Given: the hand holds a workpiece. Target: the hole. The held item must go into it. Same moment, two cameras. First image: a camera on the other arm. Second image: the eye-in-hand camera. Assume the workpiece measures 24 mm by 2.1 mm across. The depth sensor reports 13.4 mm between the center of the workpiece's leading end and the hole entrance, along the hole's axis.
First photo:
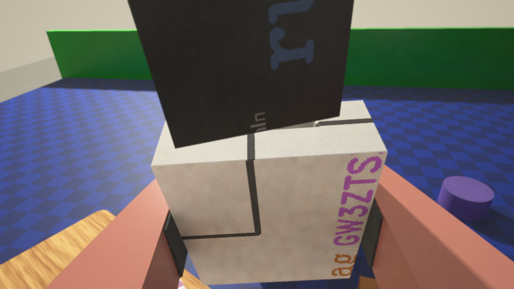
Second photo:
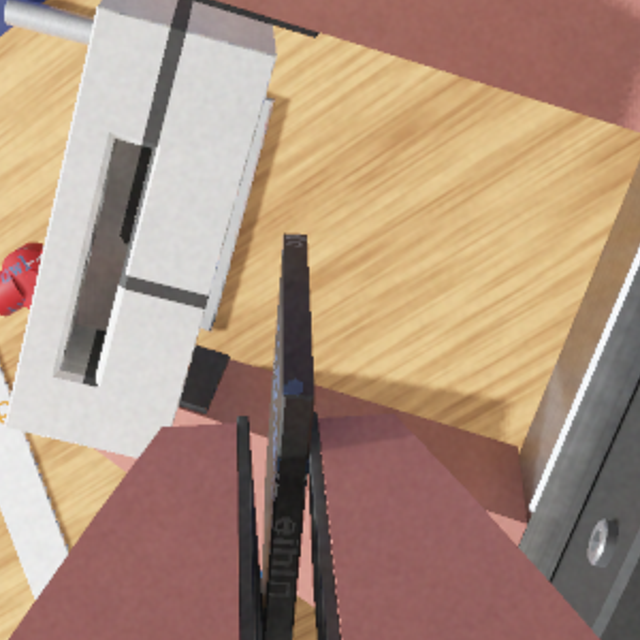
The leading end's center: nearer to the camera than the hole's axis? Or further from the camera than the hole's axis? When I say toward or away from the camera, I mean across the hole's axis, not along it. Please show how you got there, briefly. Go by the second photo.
The second photo: leading end at (285, 357), hole at (103, 265)
The first photo: leading end at (258, 128), hole at (256, 123)
Let g be the gap along the axis, d the offset away from the second photo's camera, and s the offset to the right in the second photo
s ≈ 18.1 mm
In the second photo it looks 3.5 mm out along the axis: 0.37 g + 0.91 d - 0.18 s = 3.5
In the first photo it looks -0.8 mm out along the axis: 0.78 g - 0.08 d - 0.62 s = -0.8
Solving: g = 13.6 mm, d = 1.9 mm
So: Further
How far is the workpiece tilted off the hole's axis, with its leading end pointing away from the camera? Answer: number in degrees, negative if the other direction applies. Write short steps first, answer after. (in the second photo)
Leading end at (285, 357)
30 mm back along its center line: (284, 538)
If it were straight, that would be at (300, 541)
The difference has a component of 1.7 px nearer to the camera
At about 12.31 px/mm, that's 1.7 / 12.31 = 0.1 mm
Its tail end leans asin(0.1 / 30) = 0° that way
So: 0
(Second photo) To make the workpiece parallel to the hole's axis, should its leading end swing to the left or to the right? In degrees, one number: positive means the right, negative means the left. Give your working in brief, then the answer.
Leading end at (285, 357)
30 mm back along its center line: (284, 538)
If it were straight, that would be at (300, 541)
The difference has a component of 15.6 px to the left
At about 14.42 px/mm, that's 15.6 / 14.42 = 1.1 mm
Its tail end leans asin(1.1 / 30) = 2° that way, so its leading end points to the right
So: -2
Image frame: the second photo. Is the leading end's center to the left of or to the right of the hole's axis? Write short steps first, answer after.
Leading end at (285, 357), hole at (103, 265)
Gap along the axis ≈ 13.4 mm
Pushed straight in, it lands at (280, 300)
Its miss has a component of 179.4 px to the right
Scale that way ≈ 9.94 px/mm
Offset = 179.4 / 9.94 = 18.0 mm
So: Right
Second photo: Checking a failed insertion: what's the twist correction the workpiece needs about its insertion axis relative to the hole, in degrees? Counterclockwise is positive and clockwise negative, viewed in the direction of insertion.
-12°
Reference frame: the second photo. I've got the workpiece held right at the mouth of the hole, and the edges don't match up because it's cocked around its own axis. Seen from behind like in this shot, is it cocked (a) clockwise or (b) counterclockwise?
b
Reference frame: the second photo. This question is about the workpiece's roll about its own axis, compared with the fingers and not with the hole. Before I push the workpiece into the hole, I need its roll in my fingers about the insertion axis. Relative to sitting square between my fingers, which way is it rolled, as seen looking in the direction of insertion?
Clockwise
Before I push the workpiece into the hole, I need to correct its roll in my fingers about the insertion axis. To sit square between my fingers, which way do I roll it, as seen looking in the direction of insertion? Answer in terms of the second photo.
Counterclockwise
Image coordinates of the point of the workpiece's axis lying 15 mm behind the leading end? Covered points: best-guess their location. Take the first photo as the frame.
(249, 23)
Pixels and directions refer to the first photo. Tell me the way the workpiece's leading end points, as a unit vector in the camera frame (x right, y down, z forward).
[0.07, 0.76, 0.65]
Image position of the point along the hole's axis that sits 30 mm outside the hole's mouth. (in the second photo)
(64, 403)
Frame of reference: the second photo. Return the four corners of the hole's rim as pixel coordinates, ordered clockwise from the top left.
(114, 140), (152, 150), (94, 381), (58, 372)
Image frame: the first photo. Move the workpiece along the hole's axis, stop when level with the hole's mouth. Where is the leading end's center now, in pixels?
(263, 188)
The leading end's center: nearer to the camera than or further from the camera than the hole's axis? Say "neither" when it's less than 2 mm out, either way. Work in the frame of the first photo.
Nearer
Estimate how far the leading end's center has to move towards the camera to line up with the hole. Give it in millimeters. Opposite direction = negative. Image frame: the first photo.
-18.2
